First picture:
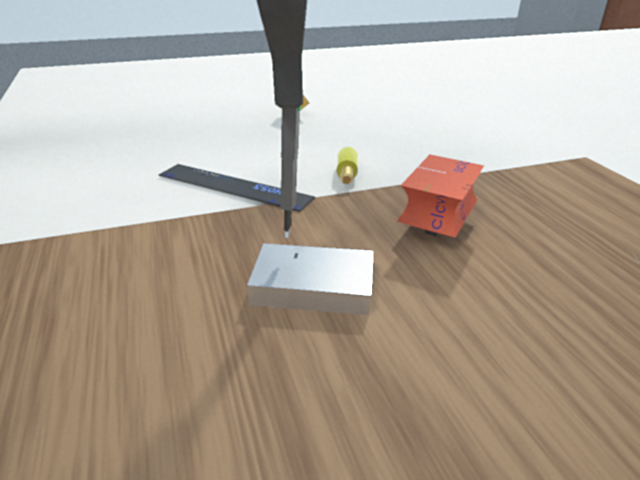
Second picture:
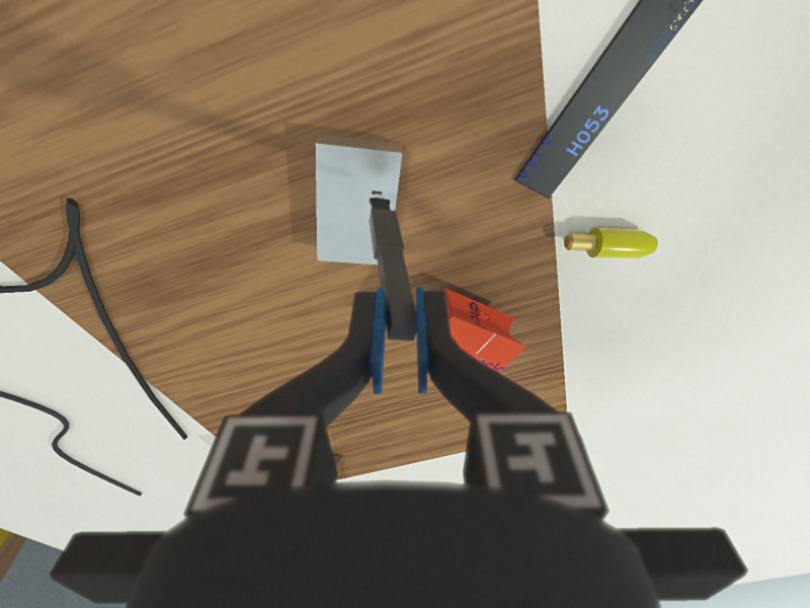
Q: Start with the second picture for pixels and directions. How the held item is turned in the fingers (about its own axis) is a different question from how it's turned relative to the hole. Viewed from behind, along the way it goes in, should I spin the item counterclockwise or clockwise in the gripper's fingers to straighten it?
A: counterclockwise

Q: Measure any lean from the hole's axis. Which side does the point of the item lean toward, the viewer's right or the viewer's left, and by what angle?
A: The viewer's left, 4°

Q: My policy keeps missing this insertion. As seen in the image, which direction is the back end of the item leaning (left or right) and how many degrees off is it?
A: Right, 4 degrees

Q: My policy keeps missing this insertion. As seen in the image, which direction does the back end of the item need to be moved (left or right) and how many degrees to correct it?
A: Left, 4 degrees

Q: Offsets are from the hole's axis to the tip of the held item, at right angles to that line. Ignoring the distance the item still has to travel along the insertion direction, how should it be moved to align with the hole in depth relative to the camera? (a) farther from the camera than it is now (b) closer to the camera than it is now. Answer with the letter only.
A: a

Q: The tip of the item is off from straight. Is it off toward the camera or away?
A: toward

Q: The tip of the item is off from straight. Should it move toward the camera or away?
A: away
